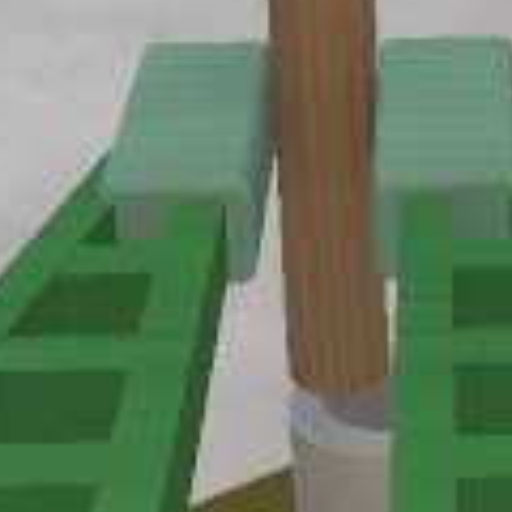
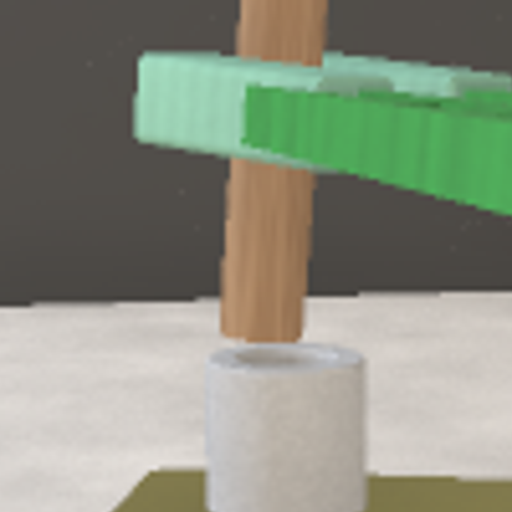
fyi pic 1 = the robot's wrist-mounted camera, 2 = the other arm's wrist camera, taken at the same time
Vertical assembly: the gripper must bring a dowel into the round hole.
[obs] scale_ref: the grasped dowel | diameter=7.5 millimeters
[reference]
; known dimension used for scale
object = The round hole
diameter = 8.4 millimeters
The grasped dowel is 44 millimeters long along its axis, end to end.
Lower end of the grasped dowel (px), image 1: (338,365)
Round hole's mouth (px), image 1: (385,393)
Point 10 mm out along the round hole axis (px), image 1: (376,272)
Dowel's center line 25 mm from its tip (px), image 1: (324,61)
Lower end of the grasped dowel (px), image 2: (261,335)
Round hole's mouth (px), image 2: (286,356)
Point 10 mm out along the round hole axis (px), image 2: (285,248)
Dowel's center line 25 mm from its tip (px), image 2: (280,56)
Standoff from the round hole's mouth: 2 mm
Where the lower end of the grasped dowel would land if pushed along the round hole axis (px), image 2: (261,362)
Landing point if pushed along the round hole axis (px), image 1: (341,395)

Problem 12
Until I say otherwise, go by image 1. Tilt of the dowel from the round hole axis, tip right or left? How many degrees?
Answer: Left, 2°

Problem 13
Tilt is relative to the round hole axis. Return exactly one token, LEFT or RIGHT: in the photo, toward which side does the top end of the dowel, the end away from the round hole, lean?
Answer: RIGHT

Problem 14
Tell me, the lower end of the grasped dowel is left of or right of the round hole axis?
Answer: Left

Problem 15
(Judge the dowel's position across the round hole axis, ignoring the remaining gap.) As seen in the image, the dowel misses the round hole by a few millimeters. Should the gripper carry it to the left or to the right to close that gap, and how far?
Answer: To the right, 3 mm

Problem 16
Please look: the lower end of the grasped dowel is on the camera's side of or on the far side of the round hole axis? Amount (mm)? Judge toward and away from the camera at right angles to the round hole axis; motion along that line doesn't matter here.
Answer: 0 mm

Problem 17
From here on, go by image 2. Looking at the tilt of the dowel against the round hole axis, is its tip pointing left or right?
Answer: Left

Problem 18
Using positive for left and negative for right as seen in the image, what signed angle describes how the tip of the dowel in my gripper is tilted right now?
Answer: 4°
